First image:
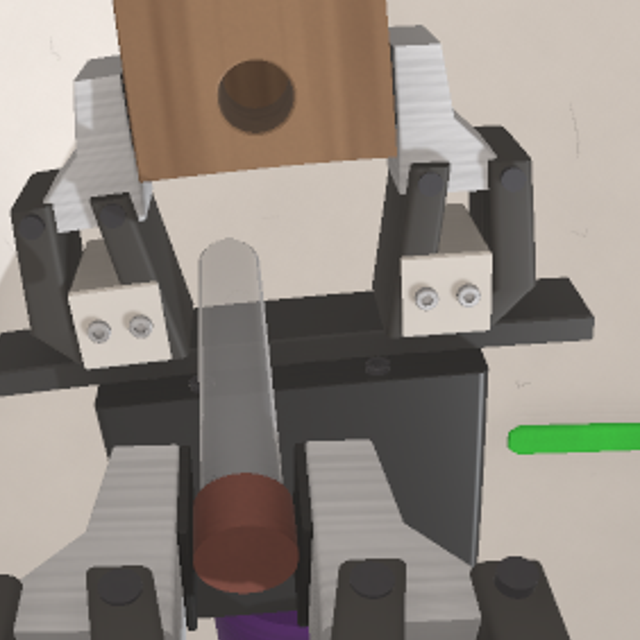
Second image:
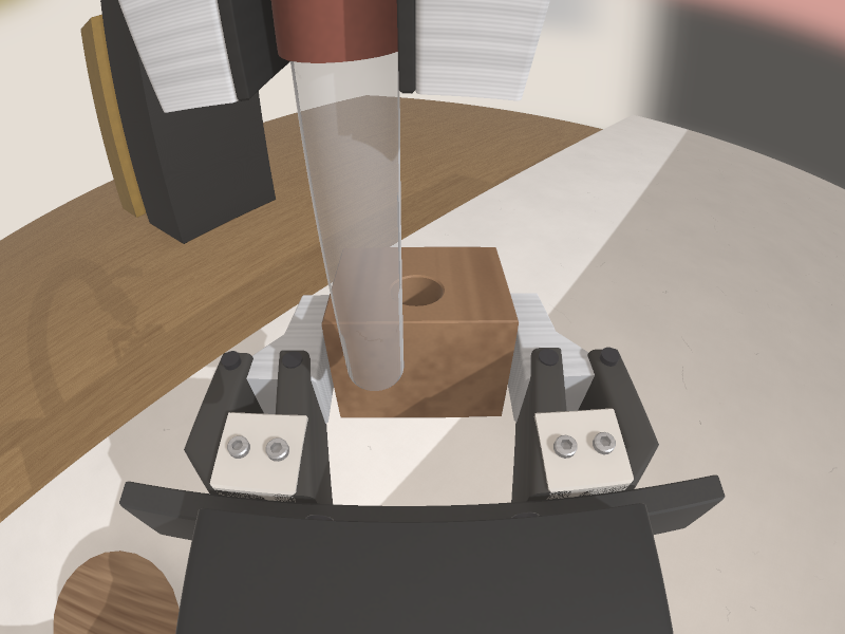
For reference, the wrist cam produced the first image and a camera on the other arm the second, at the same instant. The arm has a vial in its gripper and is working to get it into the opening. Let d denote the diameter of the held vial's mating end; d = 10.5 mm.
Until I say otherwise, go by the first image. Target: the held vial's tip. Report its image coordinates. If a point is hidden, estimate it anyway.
(228,262)

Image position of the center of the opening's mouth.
(255,96)

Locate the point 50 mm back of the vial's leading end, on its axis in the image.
(240,466)

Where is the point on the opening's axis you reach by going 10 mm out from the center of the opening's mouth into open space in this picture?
(255,105)

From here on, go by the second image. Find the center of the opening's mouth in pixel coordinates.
(416,289)

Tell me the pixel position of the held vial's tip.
(375,368)

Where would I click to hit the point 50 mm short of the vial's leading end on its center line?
(349,111)

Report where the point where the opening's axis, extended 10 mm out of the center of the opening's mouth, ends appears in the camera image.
(416,253)

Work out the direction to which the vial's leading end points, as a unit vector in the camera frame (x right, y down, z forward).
[-0.03, 0.61, 0.79]

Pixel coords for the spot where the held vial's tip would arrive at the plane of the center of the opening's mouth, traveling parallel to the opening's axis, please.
(376,373)

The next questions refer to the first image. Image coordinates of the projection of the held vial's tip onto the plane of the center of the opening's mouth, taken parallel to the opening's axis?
(228,260)

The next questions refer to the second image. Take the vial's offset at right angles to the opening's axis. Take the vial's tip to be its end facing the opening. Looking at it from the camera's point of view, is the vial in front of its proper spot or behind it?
front

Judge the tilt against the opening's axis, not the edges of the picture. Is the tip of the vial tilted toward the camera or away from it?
away

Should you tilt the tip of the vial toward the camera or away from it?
toward

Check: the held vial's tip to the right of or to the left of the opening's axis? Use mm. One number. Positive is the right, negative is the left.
-9.3

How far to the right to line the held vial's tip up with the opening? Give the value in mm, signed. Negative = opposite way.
9.3
